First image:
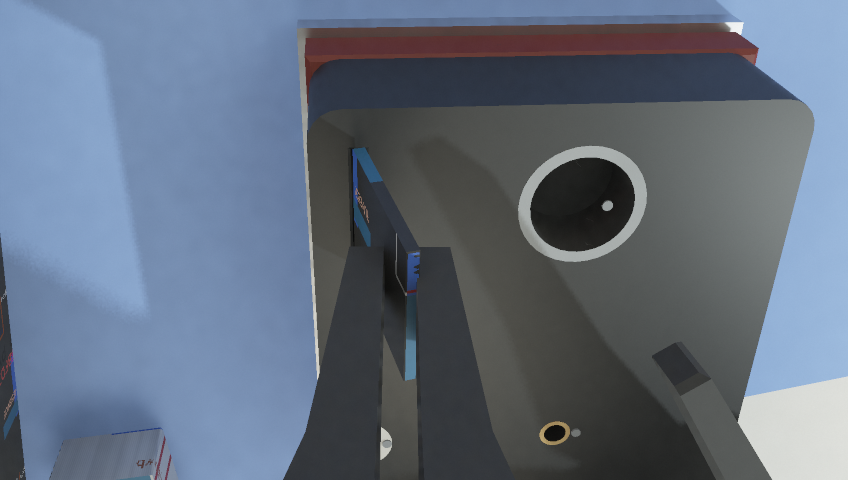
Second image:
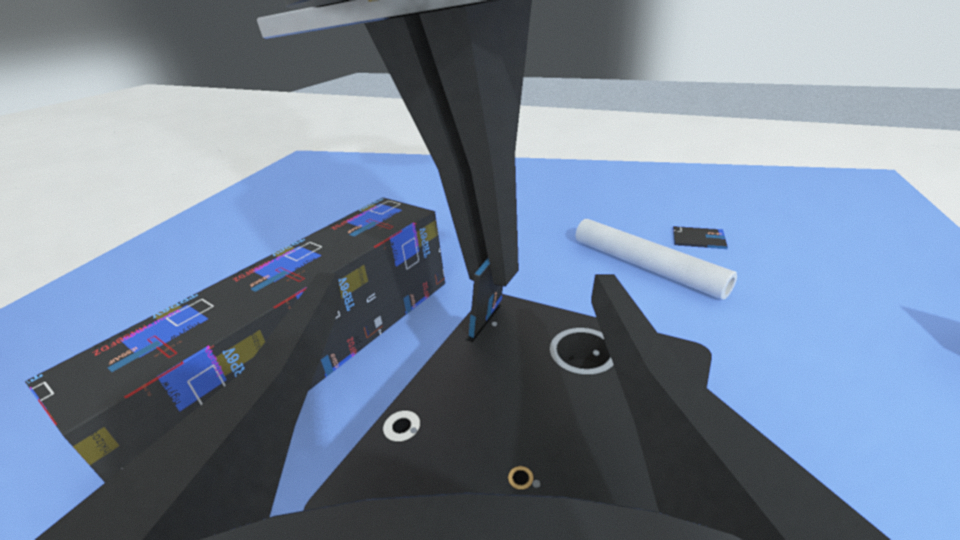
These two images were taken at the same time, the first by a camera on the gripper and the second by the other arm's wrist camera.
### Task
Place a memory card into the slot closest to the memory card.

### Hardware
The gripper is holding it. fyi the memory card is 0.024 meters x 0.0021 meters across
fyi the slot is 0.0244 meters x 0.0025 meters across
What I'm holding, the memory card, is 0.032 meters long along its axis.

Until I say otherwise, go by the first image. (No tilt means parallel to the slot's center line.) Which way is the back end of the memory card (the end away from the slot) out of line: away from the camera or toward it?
Away from the camera
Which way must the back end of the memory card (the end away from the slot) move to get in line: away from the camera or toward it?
Toward it
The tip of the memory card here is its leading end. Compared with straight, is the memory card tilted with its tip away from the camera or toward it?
It's tilted with its tip toward the camera.
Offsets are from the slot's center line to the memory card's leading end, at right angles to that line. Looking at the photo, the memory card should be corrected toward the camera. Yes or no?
No
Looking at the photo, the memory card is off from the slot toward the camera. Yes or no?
Yes
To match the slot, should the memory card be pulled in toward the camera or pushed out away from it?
Pushed out
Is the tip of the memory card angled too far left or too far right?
Too far left
